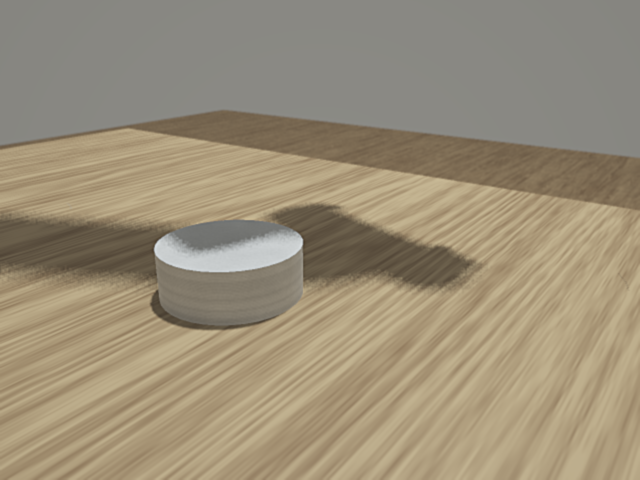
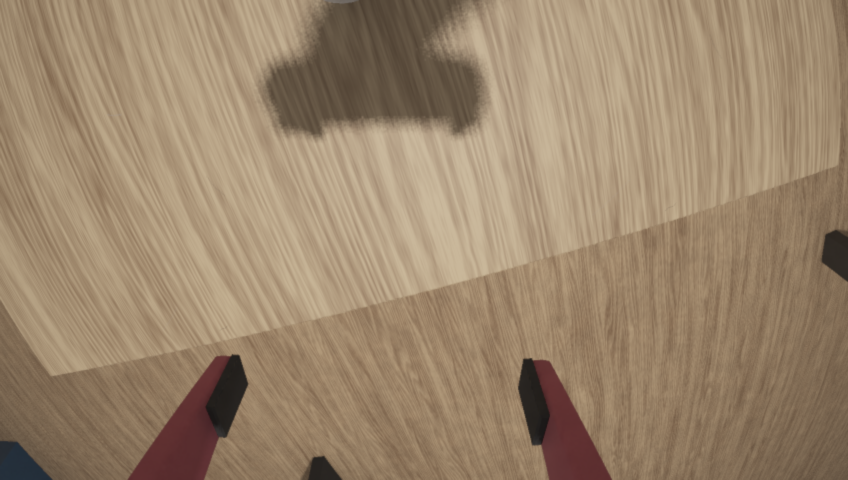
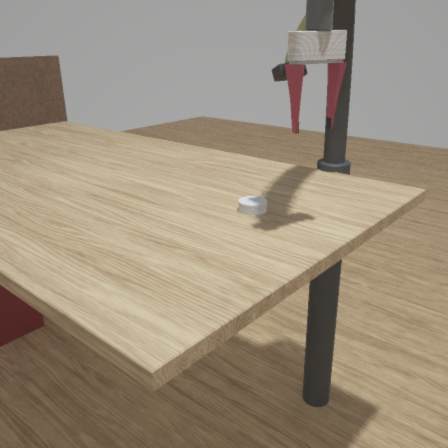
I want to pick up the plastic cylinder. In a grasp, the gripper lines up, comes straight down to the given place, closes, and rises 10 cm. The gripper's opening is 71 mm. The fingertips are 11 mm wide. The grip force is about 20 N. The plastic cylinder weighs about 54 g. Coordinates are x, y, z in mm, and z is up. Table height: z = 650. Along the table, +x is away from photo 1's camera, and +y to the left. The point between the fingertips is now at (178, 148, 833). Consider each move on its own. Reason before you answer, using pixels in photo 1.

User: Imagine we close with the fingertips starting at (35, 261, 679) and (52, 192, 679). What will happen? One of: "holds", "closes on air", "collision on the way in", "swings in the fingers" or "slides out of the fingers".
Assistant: Open fingertips: (135, 259) and (335, 242)
Their height above the table: 29 mm
Way in: clear.
Between the pads: nothing. They close 8 mm short of it.
Answer: closes on air

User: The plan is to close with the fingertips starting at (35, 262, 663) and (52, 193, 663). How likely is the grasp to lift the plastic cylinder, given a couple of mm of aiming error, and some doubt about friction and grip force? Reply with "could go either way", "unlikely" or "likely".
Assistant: Open fingertips: (137, 301) and (330, 282)
Their height above the table: 13 mm
Way in: clear.
The fingers overlap it by 9 mm from their tips.
They meet a corner or a slope.
That's too steep for friction to hold.
Answer: unlikely
